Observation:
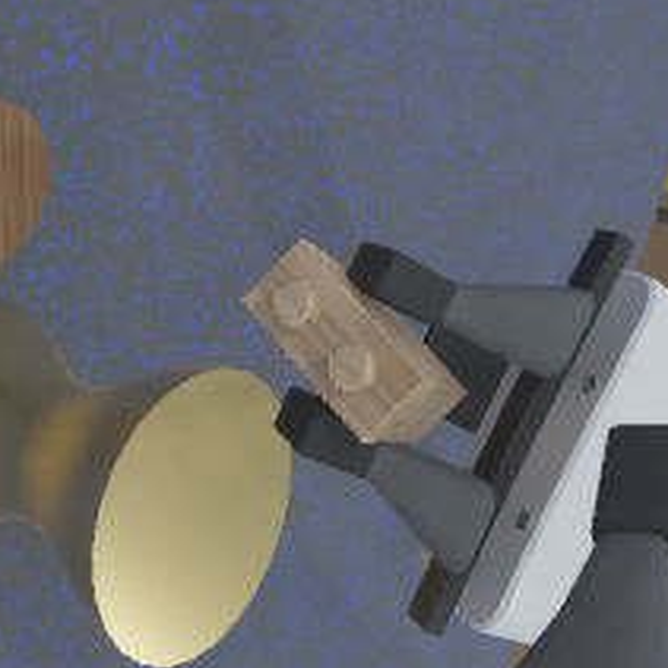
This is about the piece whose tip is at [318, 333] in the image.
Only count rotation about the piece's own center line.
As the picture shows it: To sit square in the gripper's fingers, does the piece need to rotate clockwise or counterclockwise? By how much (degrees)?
20° counterclockwise

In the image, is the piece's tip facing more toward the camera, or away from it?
toward
